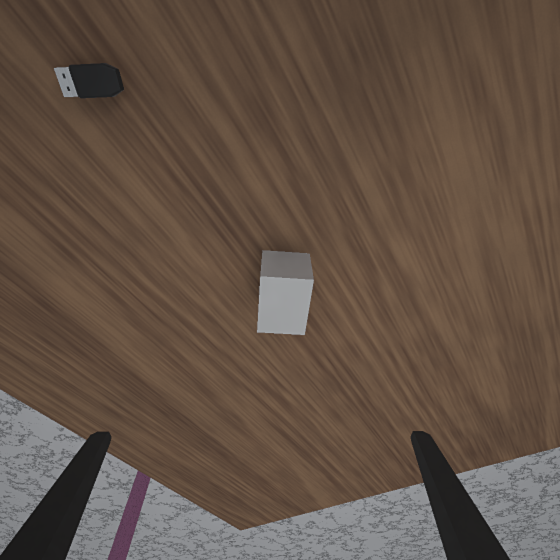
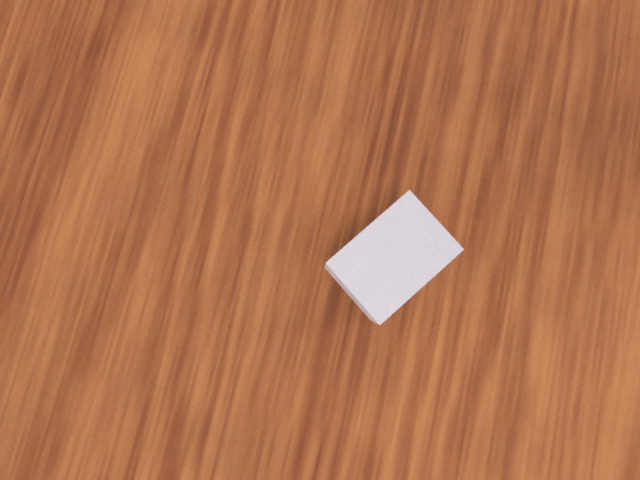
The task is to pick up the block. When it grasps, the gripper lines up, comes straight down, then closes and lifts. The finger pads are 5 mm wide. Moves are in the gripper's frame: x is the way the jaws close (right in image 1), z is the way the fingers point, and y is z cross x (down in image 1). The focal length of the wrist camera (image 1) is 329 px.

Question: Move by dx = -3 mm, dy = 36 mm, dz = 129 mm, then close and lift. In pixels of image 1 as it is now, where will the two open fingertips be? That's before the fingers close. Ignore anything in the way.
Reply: [193, 297] and [338, 297]

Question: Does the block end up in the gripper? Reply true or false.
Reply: true

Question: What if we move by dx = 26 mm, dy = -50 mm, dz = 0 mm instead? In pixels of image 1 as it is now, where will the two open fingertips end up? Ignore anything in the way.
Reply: [154, 331] and [546, 332]
